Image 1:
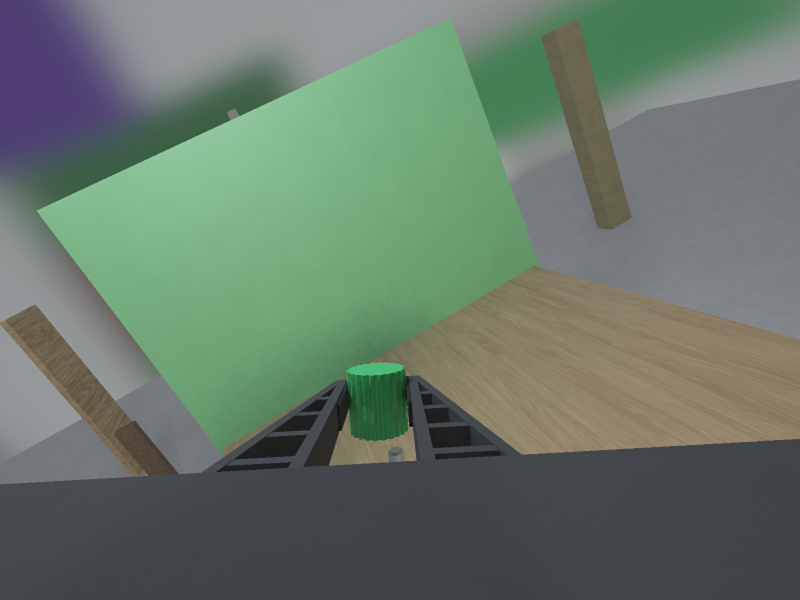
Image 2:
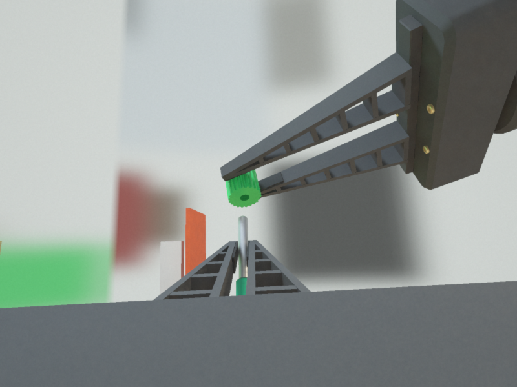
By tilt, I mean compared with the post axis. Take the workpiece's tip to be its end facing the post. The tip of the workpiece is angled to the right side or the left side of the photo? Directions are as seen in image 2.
It is angled to the right side.
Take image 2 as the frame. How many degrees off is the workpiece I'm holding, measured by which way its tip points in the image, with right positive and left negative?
8°
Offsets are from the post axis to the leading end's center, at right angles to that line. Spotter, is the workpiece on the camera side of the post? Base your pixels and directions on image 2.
Yes
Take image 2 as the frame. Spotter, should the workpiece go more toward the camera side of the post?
No
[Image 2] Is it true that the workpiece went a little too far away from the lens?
No
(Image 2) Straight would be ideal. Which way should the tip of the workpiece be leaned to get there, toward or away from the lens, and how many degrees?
Away from the lens, 7°
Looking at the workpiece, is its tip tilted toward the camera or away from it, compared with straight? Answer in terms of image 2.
toward
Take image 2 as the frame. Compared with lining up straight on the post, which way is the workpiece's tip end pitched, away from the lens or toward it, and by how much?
Toward the lens, 7°
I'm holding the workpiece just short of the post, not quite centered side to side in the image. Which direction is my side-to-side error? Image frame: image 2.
Rightward.
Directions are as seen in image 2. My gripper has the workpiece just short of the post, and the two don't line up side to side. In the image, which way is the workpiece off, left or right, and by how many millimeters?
Right, 2 mm
